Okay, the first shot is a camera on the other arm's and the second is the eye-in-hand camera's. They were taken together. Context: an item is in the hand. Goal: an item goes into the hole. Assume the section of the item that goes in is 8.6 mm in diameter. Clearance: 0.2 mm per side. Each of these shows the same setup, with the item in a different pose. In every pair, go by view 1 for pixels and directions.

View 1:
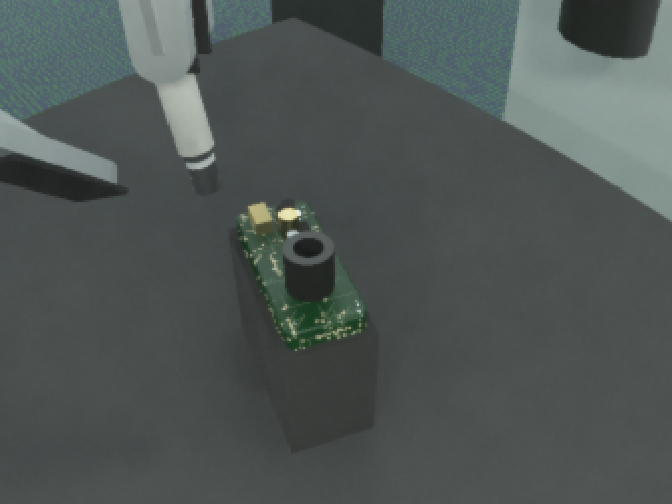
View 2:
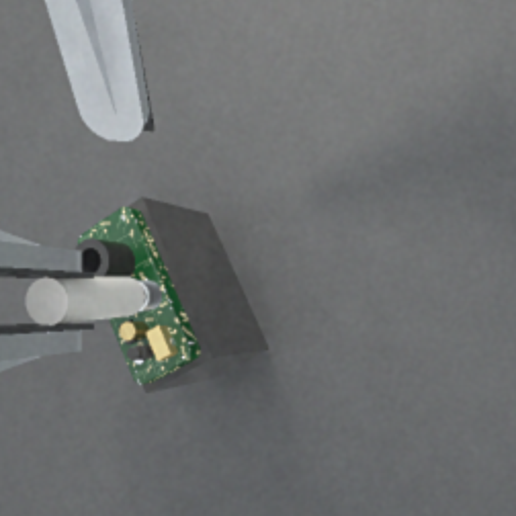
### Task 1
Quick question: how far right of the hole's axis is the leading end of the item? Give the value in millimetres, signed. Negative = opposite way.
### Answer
-27.2

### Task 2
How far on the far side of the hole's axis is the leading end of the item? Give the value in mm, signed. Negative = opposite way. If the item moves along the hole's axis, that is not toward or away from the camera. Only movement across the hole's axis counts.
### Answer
19.2

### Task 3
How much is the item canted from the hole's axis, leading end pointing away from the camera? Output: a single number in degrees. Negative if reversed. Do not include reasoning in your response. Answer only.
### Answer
-4.3

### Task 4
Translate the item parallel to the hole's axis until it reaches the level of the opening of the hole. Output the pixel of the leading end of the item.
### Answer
[212, 217]

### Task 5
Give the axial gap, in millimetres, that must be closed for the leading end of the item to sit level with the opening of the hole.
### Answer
11.4 mm

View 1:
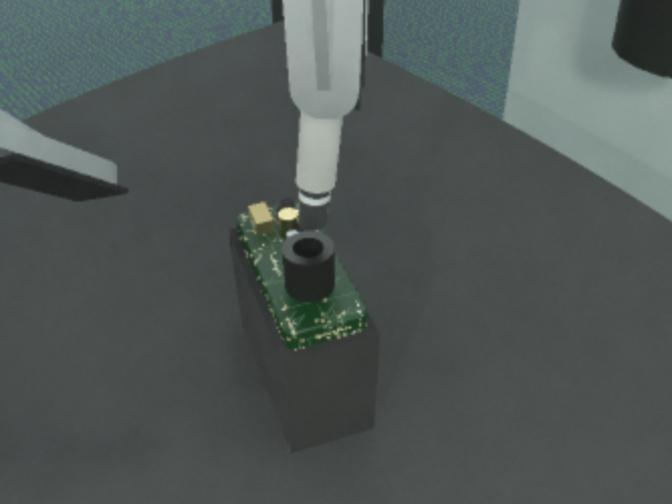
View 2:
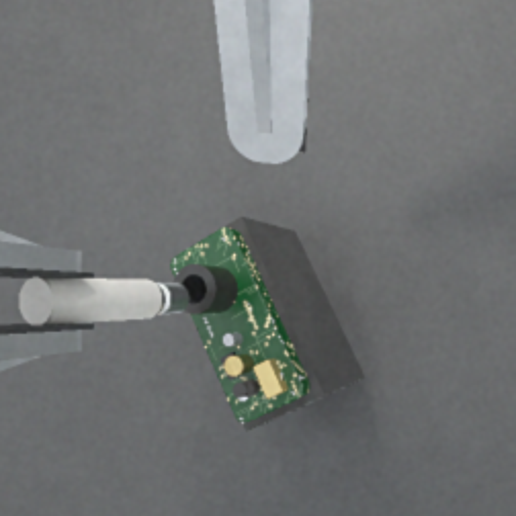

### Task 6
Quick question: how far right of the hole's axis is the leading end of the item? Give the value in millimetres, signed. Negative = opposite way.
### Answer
1.5

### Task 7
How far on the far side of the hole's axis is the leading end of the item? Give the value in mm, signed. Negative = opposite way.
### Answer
2.7

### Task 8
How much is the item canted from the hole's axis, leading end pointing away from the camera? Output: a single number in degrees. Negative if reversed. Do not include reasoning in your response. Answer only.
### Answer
0.0

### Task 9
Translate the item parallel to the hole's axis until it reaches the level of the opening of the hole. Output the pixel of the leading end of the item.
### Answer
[312, 241]

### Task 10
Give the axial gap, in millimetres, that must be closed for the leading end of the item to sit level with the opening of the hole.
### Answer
7.4 mm

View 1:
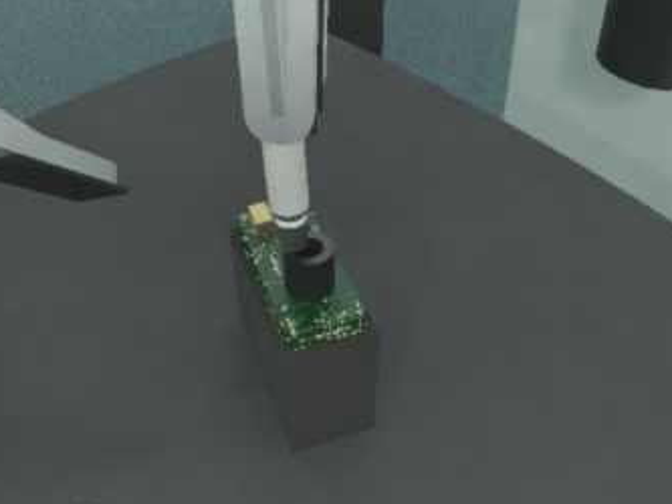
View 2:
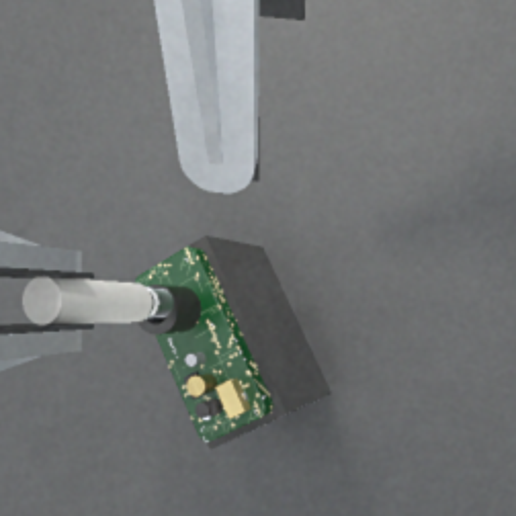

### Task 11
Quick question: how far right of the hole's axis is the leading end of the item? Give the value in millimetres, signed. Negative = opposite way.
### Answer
-4.2

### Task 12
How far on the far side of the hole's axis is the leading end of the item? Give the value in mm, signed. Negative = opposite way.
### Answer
-1.2

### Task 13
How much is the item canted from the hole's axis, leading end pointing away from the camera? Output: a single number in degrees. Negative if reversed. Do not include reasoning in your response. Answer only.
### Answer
0.5

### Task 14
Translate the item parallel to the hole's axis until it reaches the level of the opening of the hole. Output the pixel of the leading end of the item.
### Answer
[293, 251]

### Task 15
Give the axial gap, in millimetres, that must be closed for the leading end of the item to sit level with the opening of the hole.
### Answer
3.1 mm

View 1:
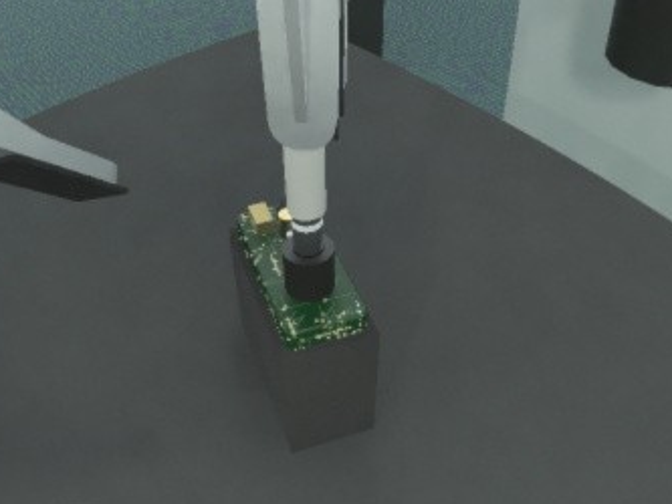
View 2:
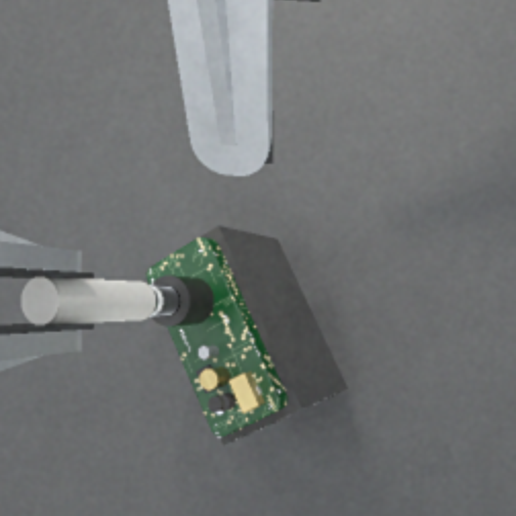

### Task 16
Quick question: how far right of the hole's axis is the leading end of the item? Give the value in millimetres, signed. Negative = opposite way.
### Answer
0.0

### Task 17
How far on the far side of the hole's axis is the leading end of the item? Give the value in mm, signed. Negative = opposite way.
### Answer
0.0

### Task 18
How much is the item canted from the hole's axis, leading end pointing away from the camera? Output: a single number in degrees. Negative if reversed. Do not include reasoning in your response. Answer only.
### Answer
0.0

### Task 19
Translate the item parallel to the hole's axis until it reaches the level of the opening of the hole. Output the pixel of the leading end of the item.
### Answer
[308, 247]

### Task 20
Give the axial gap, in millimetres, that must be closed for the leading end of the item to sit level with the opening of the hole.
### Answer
0.1 mm

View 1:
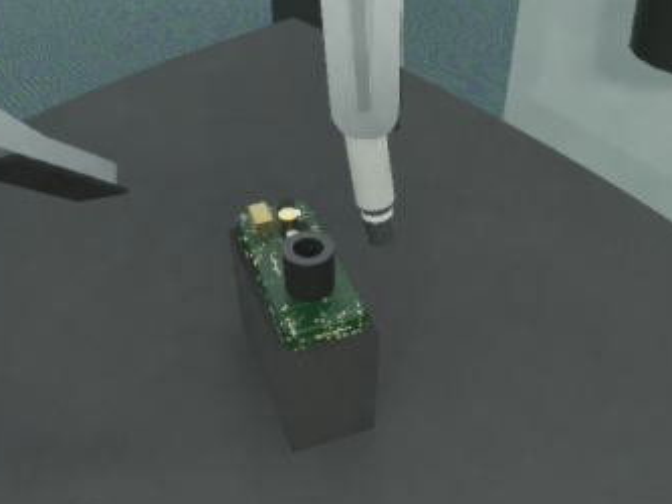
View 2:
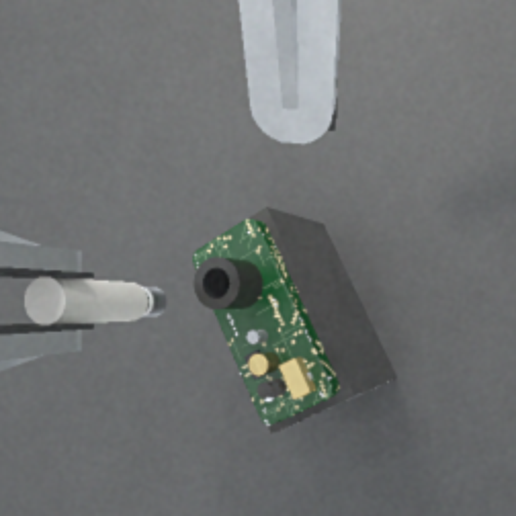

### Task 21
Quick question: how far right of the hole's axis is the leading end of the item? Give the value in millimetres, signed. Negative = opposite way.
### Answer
21.1

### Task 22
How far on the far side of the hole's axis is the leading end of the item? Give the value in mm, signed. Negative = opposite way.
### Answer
3.3

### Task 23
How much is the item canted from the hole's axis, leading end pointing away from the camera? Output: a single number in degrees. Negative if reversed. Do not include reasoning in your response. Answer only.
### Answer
-0.5

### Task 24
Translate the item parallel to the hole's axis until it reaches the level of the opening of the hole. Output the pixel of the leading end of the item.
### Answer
[380, 240]

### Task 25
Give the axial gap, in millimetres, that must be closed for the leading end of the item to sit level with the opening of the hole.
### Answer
1.2 mm

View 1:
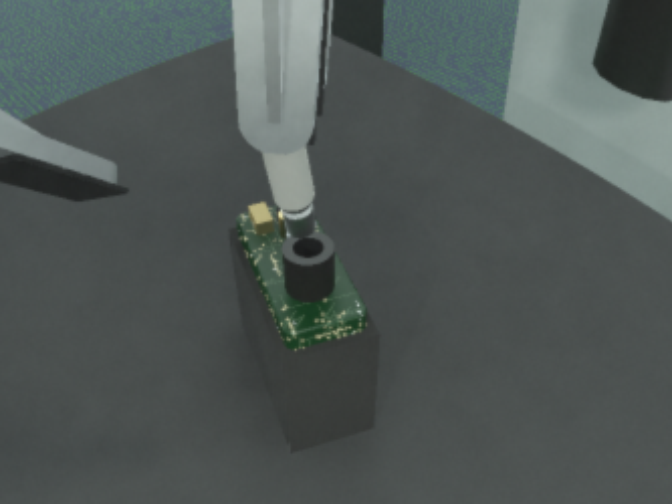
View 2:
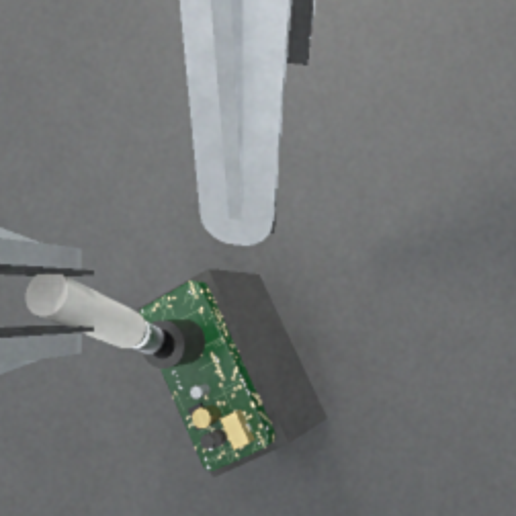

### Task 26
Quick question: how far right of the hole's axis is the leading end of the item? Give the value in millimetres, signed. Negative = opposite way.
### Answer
-1.6

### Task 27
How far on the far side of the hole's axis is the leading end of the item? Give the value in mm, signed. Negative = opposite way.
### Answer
-1.8

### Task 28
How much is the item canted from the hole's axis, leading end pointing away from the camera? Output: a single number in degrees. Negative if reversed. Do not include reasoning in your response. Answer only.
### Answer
14.1

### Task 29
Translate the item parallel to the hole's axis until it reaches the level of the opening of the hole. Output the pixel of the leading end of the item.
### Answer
[302, 251]

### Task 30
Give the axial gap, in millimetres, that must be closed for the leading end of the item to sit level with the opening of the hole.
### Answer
9.4 mm
